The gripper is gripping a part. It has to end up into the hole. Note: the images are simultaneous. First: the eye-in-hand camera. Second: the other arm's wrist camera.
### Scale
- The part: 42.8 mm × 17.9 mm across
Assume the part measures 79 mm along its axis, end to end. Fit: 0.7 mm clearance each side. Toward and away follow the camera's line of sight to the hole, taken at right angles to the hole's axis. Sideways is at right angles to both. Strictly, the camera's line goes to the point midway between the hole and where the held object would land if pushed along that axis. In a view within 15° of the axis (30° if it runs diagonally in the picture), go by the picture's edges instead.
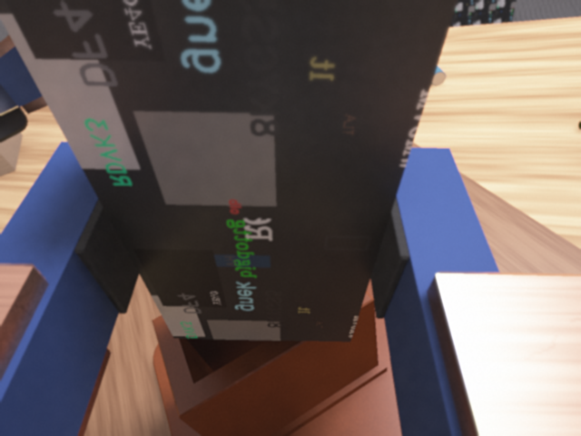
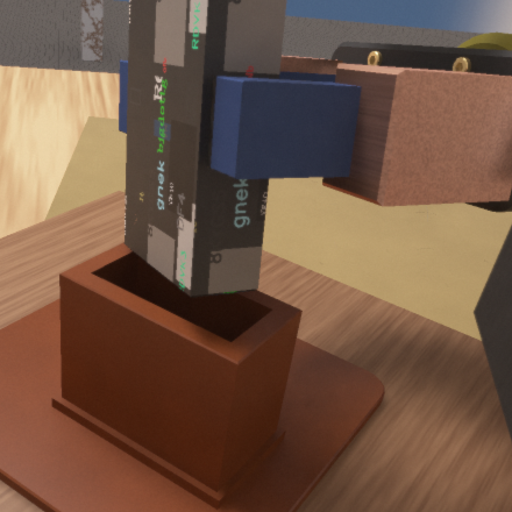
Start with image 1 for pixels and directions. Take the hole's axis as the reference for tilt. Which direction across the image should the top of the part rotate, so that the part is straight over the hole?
Left
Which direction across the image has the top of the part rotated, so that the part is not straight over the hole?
Right
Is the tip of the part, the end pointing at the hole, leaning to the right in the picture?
No
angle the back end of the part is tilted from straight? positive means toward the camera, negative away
+8°
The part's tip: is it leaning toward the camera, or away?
away
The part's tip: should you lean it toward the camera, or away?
toward
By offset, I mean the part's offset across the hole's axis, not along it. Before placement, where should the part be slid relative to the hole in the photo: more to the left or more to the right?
It should be slid more to the left.
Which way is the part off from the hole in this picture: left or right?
right
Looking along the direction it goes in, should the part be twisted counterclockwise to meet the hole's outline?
Yes.
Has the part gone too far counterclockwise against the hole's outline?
No
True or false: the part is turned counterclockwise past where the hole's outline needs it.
False
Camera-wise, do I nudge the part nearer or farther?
farther
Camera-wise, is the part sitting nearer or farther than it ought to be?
nearer
